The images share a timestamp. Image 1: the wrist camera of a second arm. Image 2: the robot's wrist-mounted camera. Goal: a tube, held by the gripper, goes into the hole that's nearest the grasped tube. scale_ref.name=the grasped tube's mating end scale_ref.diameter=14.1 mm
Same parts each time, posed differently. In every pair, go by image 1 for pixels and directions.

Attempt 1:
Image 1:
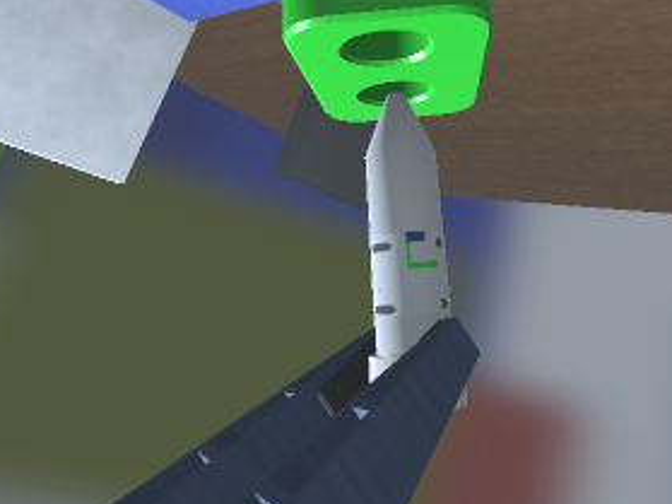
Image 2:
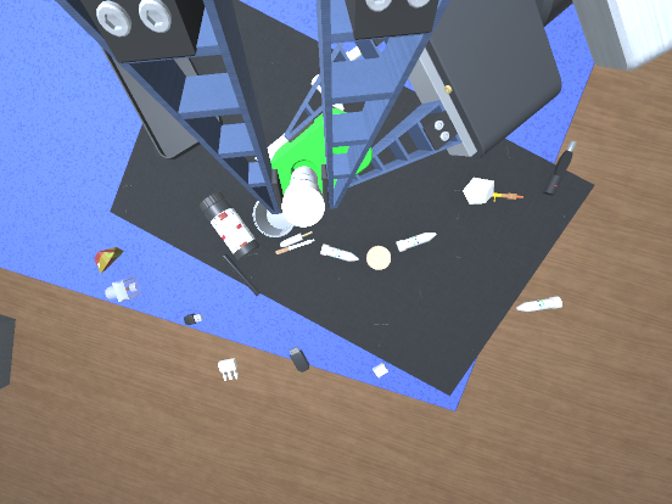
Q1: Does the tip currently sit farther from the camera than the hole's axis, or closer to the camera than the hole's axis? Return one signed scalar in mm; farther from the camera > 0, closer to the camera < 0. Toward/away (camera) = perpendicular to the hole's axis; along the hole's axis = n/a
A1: -0.1
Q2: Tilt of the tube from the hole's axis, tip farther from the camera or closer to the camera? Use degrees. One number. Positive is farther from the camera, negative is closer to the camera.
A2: 0
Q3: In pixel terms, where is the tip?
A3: (395, 95)
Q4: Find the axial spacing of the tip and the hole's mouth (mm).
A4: 0.2 mm

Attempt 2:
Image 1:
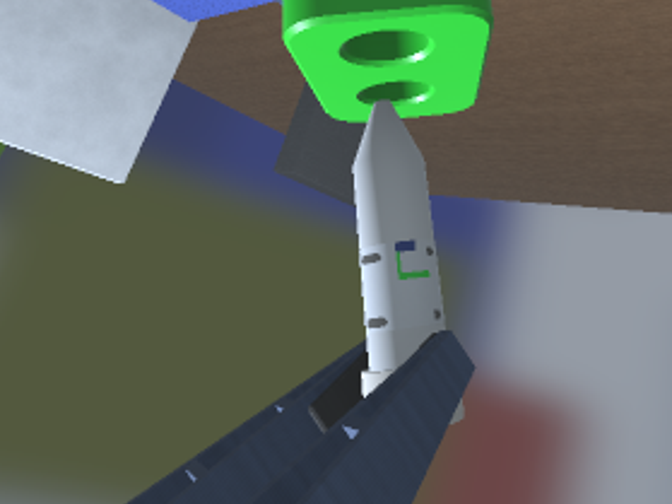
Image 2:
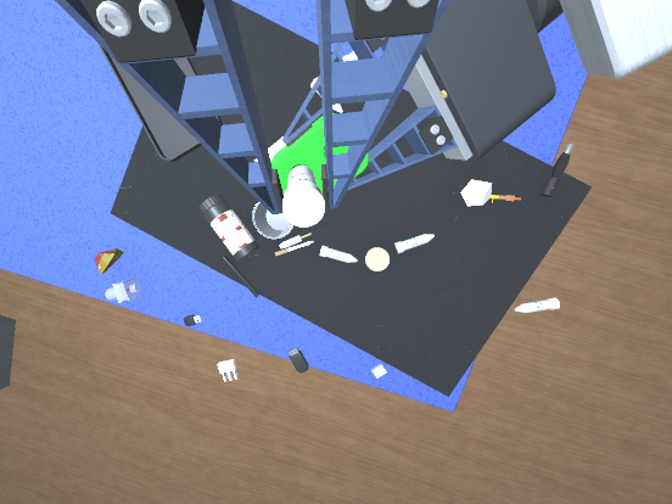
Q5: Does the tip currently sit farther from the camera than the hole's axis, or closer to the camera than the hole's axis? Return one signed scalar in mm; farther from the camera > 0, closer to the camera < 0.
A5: -1.4
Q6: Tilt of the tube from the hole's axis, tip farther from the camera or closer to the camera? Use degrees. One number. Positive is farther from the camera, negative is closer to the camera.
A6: 1
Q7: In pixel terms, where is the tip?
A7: (382, 102)
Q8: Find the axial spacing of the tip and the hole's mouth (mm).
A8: 2.1 mm
